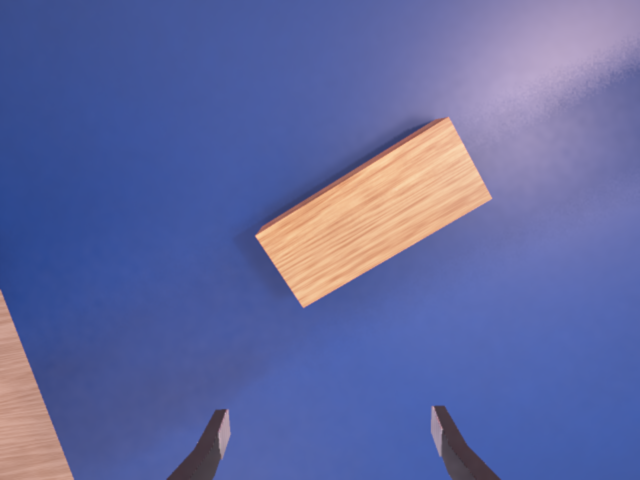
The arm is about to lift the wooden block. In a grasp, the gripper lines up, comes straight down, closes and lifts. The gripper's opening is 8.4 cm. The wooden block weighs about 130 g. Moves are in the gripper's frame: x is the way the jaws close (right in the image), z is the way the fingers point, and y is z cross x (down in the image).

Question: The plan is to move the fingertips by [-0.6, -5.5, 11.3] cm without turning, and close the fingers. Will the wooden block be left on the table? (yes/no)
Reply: yes

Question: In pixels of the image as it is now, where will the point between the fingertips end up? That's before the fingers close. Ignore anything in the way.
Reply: [317, 233]

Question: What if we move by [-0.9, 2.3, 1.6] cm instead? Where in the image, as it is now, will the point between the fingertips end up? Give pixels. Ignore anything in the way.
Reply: [311, 442]

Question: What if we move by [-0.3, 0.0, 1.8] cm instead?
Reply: [324, 395]
